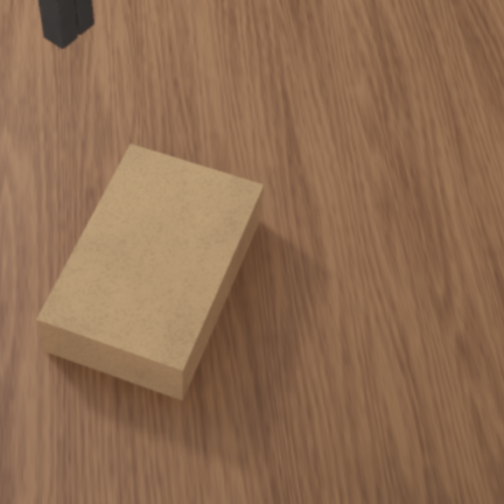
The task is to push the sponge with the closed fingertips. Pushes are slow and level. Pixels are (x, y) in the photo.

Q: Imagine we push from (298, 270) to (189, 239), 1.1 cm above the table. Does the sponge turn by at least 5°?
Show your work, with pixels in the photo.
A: In the photo, it goes mostly left.
The center of mass is at (155, 266).
The push's line passes above the center of mass.
Pushing left, above the center of mass, turns it counterclockwise.
Answer: Yes
